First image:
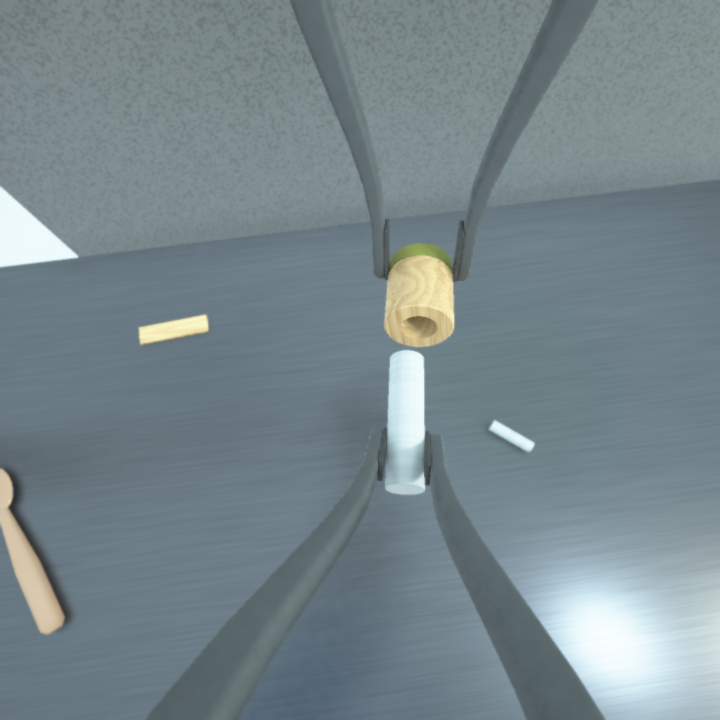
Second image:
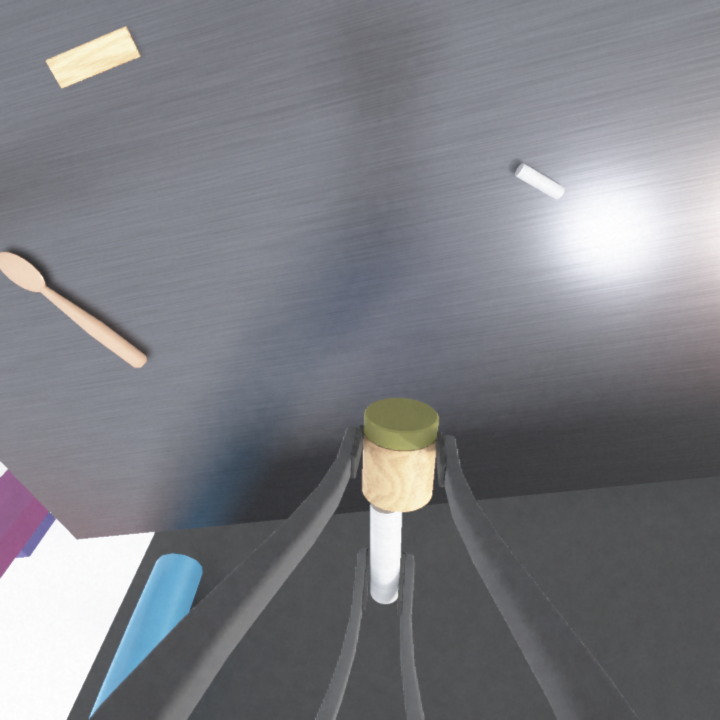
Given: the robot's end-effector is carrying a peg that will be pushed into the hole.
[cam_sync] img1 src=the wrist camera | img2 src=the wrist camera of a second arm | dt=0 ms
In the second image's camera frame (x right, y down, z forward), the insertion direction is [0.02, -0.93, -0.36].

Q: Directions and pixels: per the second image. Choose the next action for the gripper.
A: Swing the peg's rear end 2° toward the viewer, pivoting on its tip. Shift the peg 2.9 mm to the right and 4.2 mm toward the viewer. Then push it straight in.
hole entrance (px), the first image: x=418, y=327
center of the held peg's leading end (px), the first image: x=406, y=359
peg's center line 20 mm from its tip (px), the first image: x=405, y=426
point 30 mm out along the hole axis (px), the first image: x=416, y=425
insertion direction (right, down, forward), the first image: [0.09, -0.83, 0.55]
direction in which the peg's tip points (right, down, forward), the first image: [0.07, -0.85, 0.52]
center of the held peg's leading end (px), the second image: x=386, y=502
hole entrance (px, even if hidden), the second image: x=396, y=489
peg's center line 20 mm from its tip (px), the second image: x=385, y=553
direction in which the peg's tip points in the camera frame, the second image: [-0.01, -0.92, -0.39]
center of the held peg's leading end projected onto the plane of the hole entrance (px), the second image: x=387, y=479
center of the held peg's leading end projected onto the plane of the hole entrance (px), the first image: x=407, y=336
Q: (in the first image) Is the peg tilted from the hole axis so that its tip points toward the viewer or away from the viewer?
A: toward
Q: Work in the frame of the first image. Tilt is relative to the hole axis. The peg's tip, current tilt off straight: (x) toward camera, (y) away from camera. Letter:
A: x
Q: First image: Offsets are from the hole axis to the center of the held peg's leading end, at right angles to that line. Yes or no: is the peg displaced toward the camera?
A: No
